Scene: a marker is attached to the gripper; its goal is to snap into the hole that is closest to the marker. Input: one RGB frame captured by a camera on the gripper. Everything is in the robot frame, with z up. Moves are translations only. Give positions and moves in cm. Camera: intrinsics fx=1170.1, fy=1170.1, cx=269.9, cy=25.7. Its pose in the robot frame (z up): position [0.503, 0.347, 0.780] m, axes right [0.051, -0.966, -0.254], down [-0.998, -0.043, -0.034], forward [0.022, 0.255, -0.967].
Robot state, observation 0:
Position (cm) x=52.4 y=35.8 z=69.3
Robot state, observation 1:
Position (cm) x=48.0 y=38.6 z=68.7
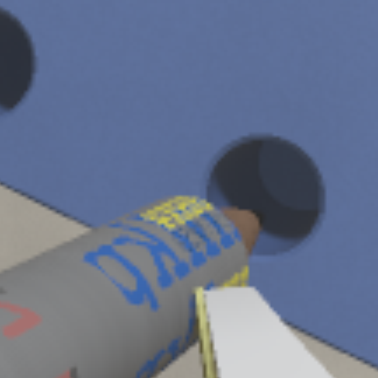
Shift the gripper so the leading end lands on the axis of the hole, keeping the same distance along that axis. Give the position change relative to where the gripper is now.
x=0.2 y=0.0 z=0.0
